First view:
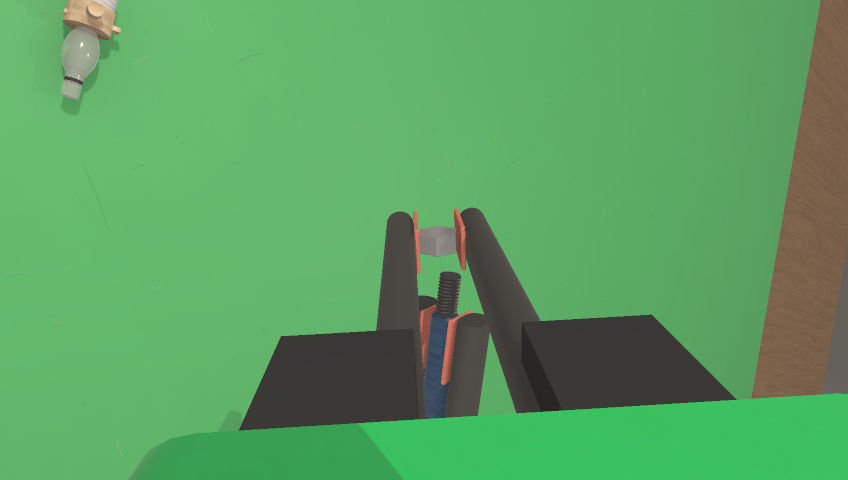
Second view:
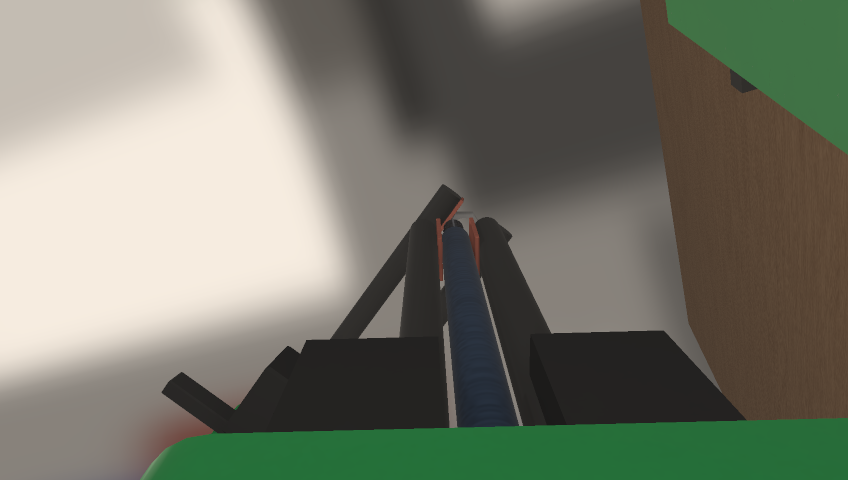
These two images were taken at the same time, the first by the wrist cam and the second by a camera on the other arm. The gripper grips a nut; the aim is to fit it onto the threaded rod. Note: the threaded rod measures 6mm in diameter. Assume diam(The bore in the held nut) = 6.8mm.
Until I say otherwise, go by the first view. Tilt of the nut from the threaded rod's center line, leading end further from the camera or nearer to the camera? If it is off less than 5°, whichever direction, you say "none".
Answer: none
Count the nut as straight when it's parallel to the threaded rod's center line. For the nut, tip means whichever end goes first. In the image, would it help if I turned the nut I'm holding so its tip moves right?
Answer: No
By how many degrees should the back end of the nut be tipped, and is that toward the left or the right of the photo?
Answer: 8.3°, toward the right.
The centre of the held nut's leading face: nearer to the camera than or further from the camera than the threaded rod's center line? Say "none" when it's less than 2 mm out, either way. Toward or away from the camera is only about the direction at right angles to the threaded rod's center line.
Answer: none
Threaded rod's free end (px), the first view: (450, 274)
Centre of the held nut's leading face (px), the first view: (438, 250)
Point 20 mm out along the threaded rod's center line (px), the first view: (459, 200)
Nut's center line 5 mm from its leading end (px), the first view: (437, 232)
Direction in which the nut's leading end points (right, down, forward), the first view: [0.05, 0.95, 0.30]
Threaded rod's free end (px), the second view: (453, 228)
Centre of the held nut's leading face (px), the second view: (463, 229)
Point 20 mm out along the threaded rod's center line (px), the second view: (450, 212)
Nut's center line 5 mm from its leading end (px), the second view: (464, 226)
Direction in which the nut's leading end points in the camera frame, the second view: [-0.10, 0.16, -0.98]
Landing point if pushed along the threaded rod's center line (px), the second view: (465, 235)
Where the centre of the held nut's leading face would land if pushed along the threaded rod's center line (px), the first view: (435, 272)
